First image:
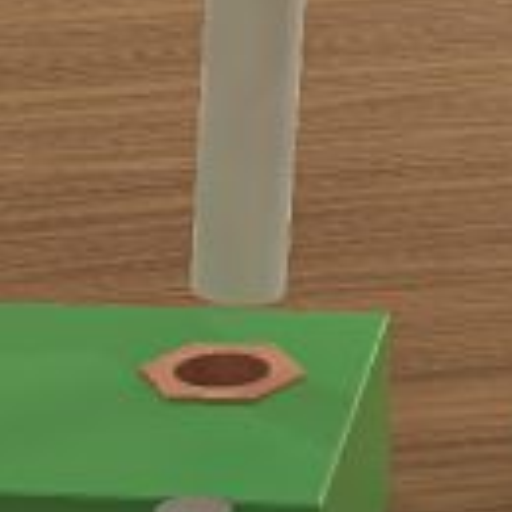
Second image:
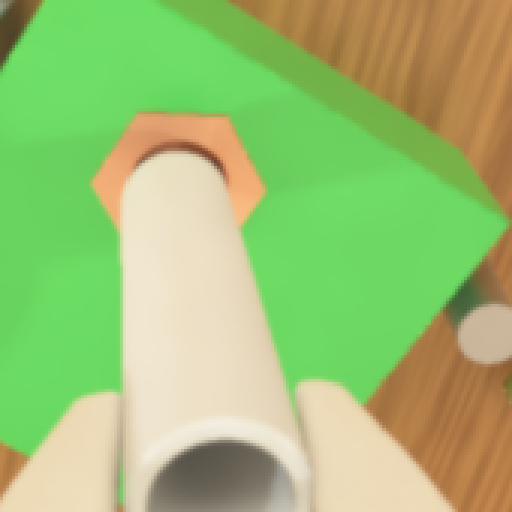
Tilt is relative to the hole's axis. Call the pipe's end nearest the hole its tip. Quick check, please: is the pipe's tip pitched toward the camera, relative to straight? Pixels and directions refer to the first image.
No
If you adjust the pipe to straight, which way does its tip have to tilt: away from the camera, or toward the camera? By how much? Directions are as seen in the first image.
Toward the camera, 2 degrees
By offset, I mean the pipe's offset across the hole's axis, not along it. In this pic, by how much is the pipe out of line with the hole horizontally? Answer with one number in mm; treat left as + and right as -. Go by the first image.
-3 mm
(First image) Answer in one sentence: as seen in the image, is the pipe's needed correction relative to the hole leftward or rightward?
Its needed correction is leftward.
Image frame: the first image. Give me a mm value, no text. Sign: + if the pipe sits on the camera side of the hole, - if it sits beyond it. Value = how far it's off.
-2
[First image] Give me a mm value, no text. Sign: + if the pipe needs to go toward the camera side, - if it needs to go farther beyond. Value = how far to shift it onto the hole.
2
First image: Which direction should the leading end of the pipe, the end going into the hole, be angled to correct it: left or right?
right
